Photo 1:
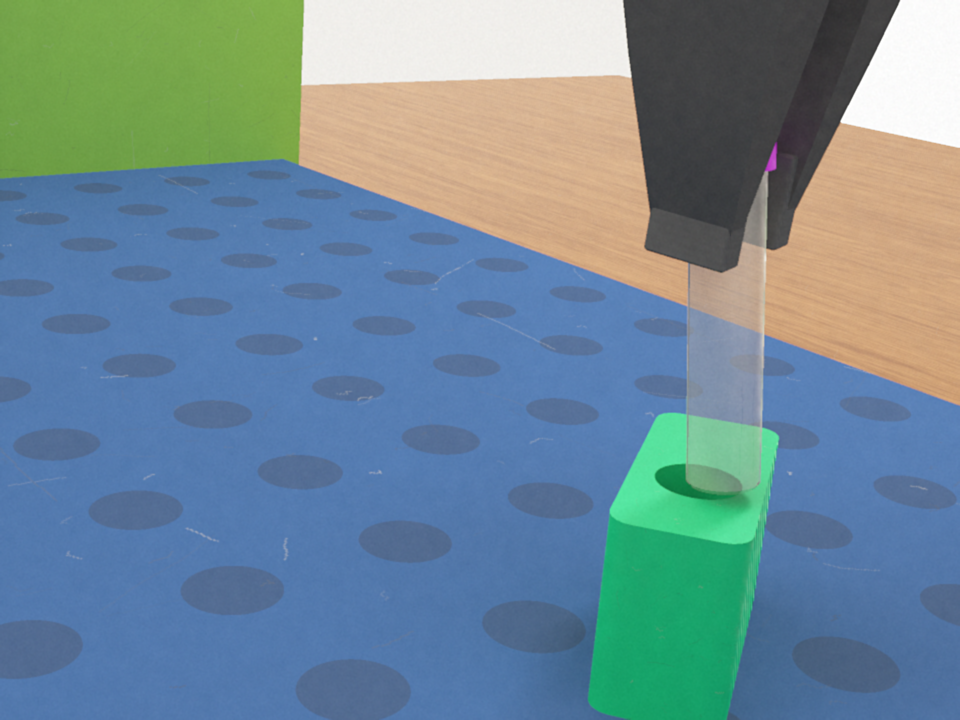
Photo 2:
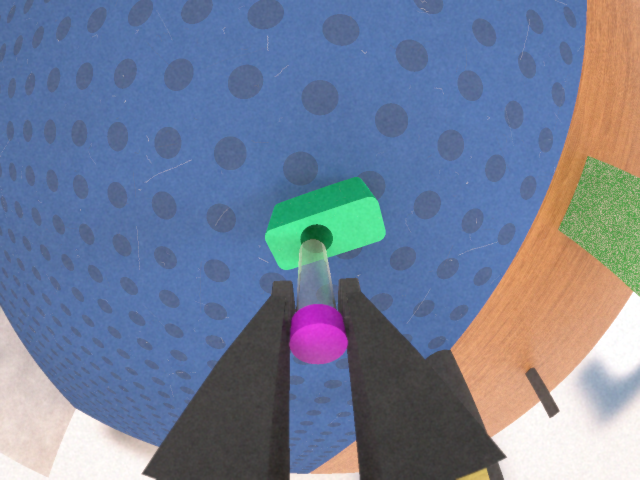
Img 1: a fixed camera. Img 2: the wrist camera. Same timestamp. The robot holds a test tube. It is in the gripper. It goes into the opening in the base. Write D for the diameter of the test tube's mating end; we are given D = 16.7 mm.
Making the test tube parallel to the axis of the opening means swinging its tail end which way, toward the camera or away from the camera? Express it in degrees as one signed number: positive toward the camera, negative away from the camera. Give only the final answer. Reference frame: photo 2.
-8
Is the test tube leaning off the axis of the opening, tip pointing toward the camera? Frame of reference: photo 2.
No
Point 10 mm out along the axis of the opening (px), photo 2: (317, 247)
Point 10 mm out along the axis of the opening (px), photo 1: (703, 441)
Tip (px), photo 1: (723, 483)
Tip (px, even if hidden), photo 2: (312, 251)
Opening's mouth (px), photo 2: (316, 239)
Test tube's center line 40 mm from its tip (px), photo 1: (725, 311)
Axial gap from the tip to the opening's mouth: 2.6 mm
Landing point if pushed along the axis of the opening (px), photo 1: (721, 493)
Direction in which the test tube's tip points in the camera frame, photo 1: [0.03, 0.97, 0.24]
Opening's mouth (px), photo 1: (698, 481)
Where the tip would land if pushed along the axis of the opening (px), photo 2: (312, 249)
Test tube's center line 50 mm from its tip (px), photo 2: (315, 294)
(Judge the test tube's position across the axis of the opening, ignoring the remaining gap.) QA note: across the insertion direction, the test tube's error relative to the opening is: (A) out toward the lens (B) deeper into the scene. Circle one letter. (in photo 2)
B
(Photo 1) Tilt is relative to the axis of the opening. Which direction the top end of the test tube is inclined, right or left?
It is inclined to the left.
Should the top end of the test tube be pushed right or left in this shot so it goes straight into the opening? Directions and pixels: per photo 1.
Right.
